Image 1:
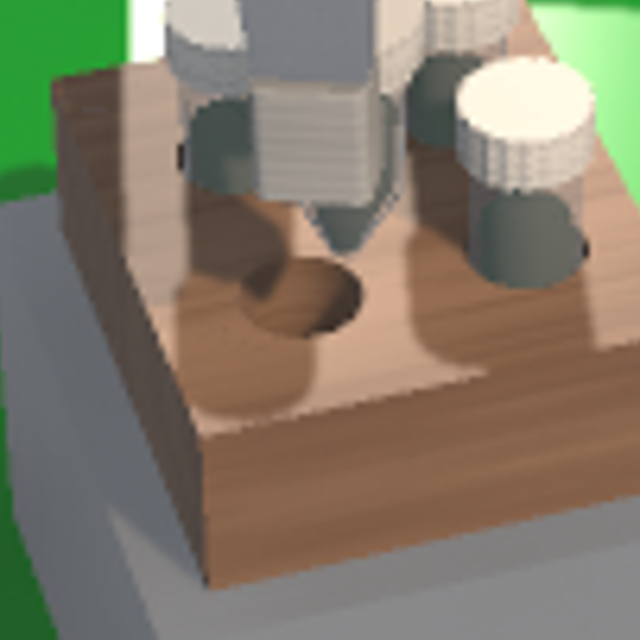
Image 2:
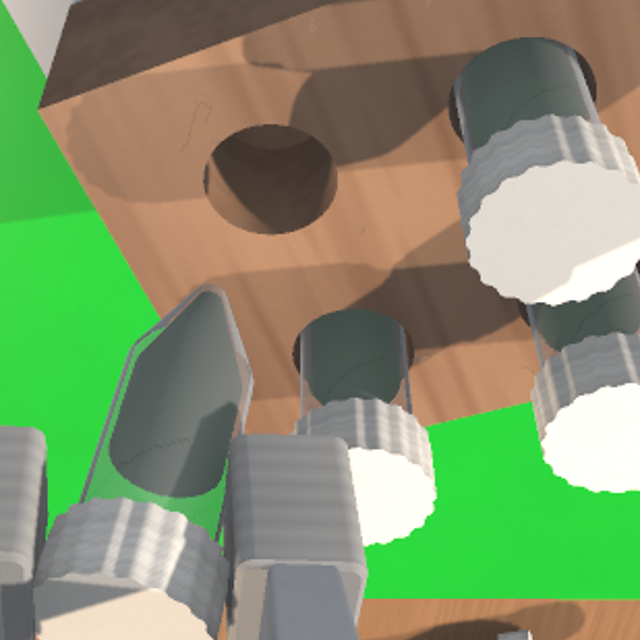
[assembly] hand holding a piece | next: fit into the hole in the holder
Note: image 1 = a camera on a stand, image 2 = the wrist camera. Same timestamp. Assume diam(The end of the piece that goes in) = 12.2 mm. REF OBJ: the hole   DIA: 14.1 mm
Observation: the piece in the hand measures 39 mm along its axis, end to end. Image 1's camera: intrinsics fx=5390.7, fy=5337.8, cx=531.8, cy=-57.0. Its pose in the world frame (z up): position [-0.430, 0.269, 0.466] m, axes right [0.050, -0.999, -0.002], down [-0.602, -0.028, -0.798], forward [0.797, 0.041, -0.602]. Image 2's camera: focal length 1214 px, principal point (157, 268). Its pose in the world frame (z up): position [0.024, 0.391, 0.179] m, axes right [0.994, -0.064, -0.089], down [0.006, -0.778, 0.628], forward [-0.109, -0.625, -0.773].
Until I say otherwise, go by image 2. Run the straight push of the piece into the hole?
Not yet. Tilt the piece's tail end 7.5° right and 3.5° towards the camera, pivoting on its tip. Move the piece 5.4 mm right and 5.9 mm towards the camera. Then guide it straight in.
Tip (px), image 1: (344, 249)
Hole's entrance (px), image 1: (301, 296)
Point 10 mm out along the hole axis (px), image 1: (298, 228)
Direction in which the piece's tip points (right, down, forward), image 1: [-0.04, 0.71, 0.71]
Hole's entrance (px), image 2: (270, 181)
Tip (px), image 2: (211, 295)
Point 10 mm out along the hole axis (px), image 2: (268, 239)
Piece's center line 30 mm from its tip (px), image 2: (143, 540)
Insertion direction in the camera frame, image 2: [0.09, -0.63, 0.77]
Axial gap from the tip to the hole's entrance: 12.0 mm
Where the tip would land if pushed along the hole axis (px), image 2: (217, 223)
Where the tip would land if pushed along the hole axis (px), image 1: (346, 331)
